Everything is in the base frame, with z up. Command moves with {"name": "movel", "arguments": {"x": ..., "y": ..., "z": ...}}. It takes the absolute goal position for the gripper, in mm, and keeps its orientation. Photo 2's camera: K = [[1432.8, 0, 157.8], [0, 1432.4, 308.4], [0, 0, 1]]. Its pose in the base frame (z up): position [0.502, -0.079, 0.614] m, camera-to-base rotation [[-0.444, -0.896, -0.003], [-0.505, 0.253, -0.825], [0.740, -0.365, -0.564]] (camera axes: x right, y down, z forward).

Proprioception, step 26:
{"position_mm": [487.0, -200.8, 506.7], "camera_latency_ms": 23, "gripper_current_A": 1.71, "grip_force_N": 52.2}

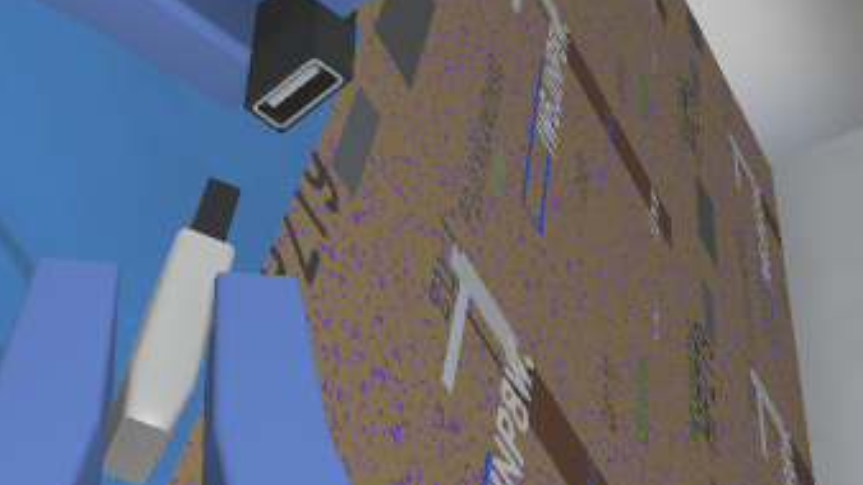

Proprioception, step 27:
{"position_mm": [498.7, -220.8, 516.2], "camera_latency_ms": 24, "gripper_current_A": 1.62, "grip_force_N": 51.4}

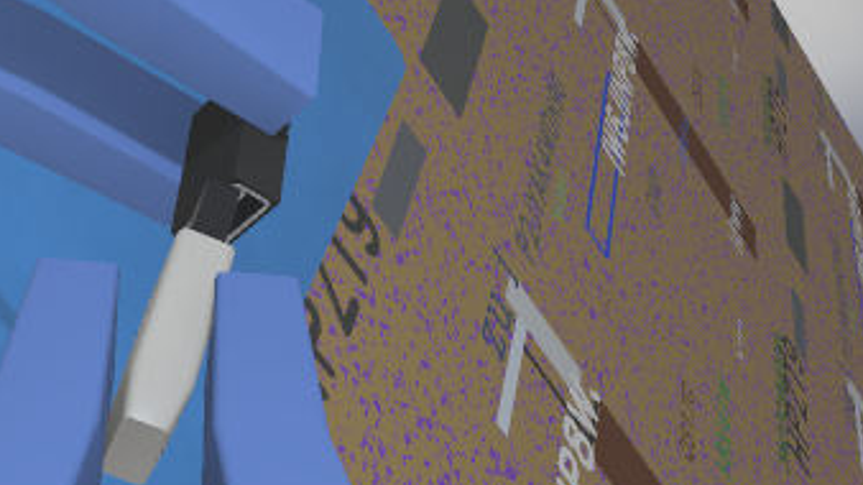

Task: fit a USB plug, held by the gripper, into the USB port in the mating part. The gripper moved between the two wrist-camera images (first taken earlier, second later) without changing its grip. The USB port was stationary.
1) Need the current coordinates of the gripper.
[498.7, -220.8, 516.2]

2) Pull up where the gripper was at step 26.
[487.0, -200.8, 506.7]

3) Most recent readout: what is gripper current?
1.62 A
